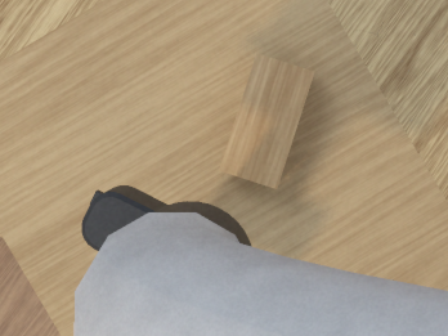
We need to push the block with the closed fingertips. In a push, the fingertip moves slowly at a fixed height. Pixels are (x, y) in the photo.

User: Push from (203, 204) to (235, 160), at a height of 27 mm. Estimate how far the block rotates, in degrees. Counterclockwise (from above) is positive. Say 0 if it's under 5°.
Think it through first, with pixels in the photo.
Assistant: In the photo, it goes mostly up.
The center of mass is at (267, 120).
The push's line passes through the center of mass.
Pushing up, through the center of mass, slides it with almost no turn.
Answer: 0
